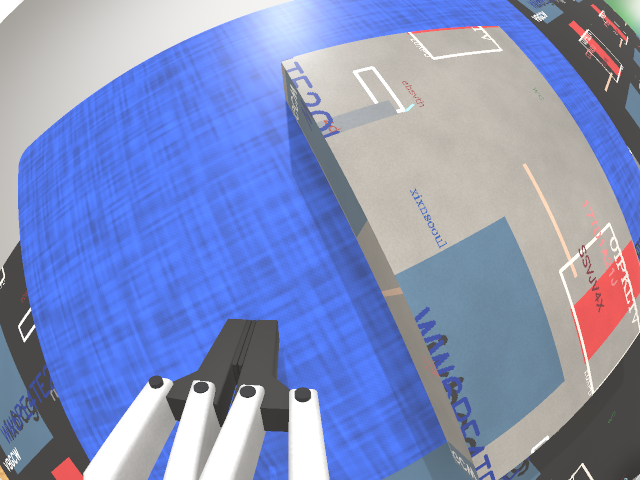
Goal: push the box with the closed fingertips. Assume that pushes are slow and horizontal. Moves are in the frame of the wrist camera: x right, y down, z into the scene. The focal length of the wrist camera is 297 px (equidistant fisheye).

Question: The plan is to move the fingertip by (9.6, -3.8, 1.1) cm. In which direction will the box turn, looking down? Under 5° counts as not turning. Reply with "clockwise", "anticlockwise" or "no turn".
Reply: no turn

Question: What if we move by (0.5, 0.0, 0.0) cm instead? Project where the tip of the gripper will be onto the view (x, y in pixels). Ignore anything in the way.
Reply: (266, 330)

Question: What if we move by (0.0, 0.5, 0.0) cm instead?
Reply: (253, 340)

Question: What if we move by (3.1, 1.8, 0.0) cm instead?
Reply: (327, 371)
